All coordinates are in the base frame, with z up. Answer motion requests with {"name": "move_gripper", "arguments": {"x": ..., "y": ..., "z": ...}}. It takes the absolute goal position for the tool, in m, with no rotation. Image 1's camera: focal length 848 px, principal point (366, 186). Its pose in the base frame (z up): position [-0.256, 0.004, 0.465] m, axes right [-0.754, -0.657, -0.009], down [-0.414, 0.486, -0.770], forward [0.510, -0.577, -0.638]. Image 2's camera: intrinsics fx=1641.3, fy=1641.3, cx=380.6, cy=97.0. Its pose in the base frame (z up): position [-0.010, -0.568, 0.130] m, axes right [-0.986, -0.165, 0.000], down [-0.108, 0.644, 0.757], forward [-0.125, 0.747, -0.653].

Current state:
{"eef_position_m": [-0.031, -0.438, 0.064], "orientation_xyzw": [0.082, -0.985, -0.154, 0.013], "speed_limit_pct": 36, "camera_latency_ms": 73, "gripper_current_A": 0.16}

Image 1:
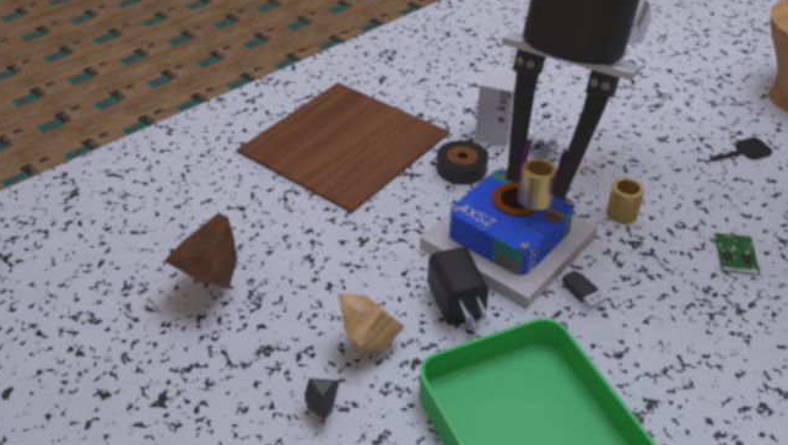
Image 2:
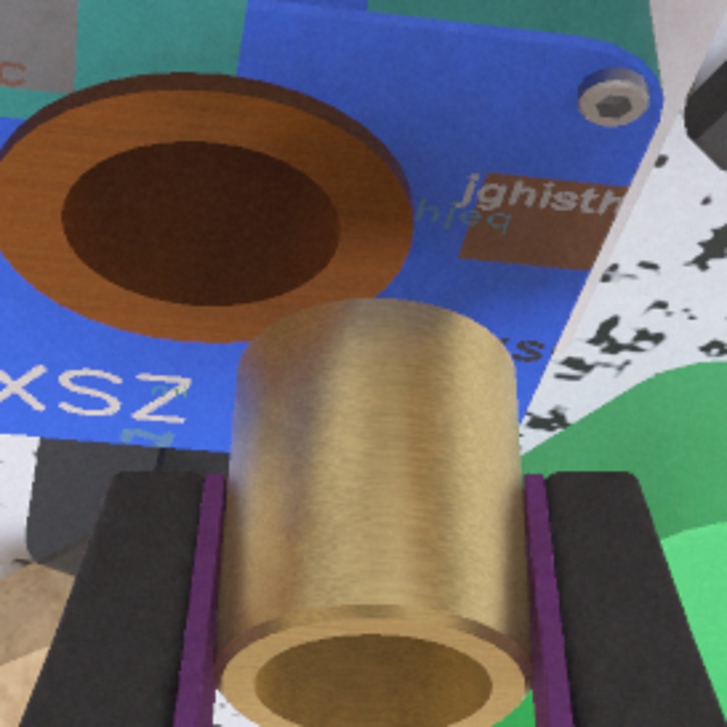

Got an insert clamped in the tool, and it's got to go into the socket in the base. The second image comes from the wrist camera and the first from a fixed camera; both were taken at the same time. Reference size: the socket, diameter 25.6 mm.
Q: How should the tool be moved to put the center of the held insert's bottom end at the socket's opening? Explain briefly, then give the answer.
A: Now at [-0.031, -0.438, 0.064]
Move by [0.017, -0.005, -0.012]
x: -0.031 + 0.017 = -0.014
y: -0.438 - 0.005 = -0.443
z: 0.064 - 0.012 = 0.052
Final answer: {"name": "move_gripper", "arguments": {"x": -0.014, "y": -0.443, "z": 0.052}}
